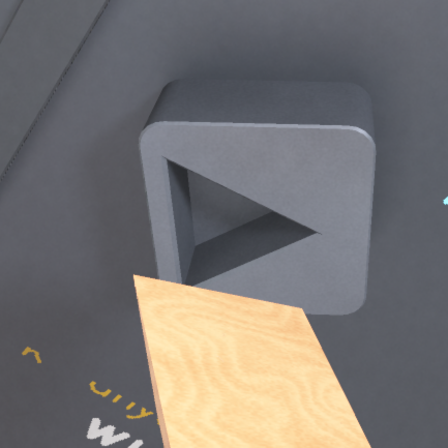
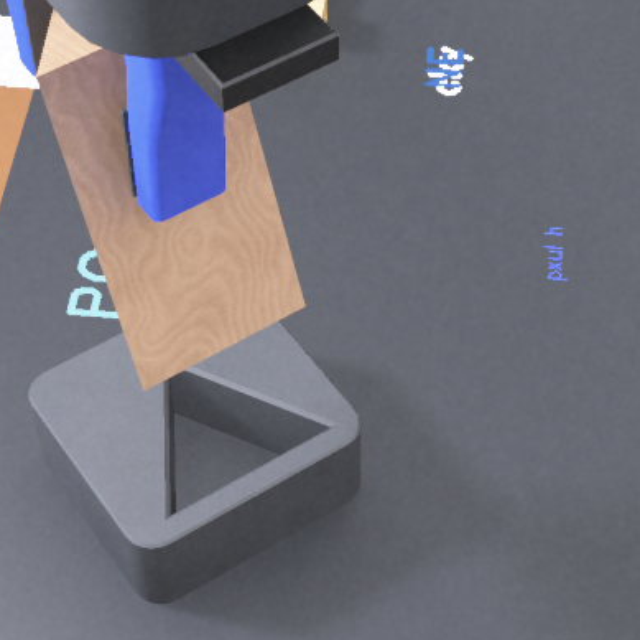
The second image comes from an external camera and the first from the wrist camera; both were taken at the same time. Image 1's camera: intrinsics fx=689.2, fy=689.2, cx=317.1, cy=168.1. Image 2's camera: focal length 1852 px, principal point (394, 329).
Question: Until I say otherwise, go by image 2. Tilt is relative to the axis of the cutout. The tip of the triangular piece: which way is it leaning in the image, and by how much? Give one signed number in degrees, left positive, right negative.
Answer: -10°
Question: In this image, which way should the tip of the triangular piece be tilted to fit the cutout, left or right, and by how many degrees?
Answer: Left, 10 degrees
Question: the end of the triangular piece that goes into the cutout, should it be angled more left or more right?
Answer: left
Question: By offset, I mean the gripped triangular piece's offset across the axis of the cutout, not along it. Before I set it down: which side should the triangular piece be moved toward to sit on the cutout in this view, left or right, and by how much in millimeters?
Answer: Right, 2.6 millimeters
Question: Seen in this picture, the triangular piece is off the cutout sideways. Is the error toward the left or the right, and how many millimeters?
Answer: Toward the left, 2.6 mm
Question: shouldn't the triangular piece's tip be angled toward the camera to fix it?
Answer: no
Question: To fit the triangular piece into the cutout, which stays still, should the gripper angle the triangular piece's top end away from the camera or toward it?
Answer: Angle the top end 19 degrees toward the camera.
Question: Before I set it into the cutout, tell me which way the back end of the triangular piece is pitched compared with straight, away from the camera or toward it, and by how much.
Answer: Away from the camera by 19°
